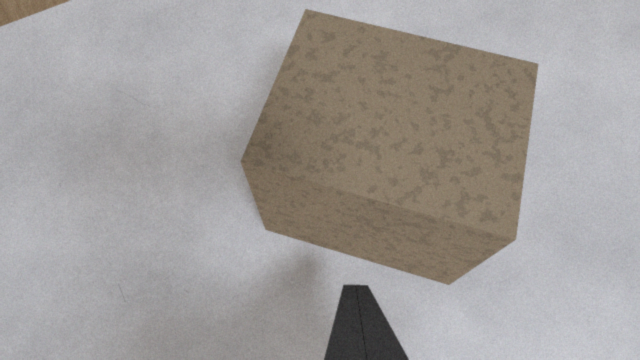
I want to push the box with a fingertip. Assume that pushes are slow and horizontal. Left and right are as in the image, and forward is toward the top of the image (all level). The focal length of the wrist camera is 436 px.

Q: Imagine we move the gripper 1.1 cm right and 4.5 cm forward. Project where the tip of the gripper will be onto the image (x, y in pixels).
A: [382, 158]

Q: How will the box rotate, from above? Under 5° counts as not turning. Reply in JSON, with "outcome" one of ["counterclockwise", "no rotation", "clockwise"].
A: {"outcome": "no rotation"}

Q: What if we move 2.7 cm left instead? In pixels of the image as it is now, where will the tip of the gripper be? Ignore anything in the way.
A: [263, 296]

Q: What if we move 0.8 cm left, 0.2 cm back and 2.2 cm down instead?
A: [325, 313]

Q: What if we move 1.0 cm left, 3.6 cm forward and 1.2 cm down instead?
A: [320, 195]

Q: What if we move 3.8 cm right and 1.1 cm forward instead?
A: [480, 258]

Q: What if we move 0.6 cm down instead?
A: [353, 299]

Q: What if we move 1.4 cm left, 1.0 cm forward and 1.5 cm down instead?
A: [307, 273]

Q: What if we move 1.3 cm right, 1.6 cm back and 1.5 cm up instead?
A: [415, 354]

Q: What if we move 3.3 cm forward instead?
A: [351, 192]
